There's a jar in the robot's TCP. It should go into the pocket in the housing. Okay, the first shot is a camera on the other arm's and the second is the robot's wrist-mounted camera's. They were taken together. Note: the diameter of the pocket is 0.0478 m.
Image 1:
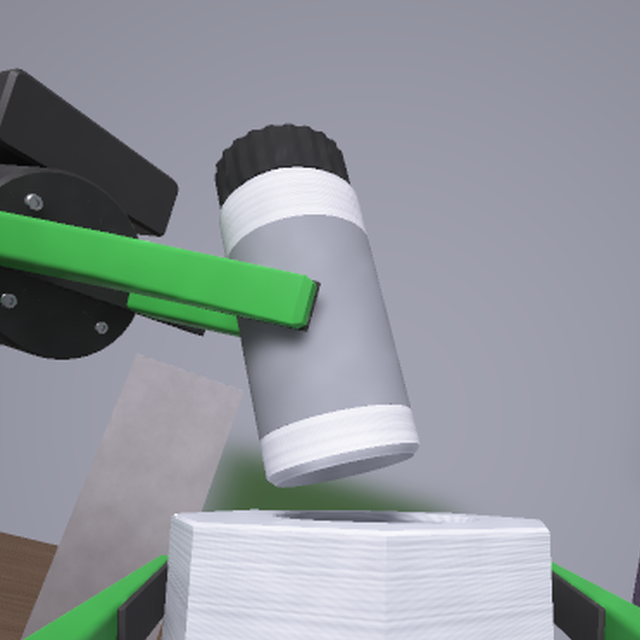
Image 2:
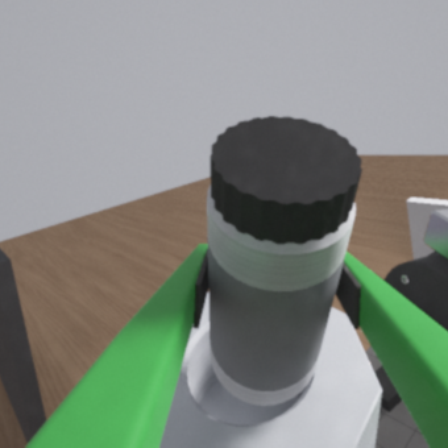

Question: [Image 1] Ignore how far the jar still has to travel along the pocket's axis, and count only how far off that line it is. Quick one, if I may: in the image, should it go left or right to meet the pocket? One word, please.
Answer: right

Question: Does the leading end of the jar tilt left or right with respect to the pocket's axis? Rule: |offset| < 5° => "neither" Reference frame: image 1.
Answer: Right

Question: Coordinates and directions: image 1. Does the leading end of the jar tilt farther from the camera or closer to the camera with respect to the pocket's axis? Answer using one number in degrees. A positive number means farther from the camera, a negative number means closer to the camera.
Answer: -3

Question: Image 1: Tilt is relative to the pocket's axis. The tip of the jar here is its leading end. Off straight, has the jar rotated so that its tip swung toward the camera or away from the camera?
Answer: Toward the camera

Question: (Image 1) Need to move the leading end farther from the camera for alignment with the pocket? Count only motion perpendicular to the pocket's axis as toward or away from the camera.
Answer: Yes
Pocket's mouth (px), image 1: (375, 516)
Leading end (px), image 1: (346, 471)
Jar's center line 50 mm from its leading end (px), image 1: (306, 292)
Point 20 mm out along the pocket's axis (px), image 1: (376, 438)
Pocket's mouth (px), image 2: (249, 357)
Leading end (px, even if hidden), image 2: (264, 347)
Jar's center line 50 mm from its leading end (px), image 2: (274, 254)
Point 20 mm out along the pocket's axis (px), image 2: (248, 316)
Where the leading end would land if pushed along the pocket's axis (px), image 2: (264, 370)
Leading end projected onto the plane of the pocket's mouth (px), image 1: (345, 516)
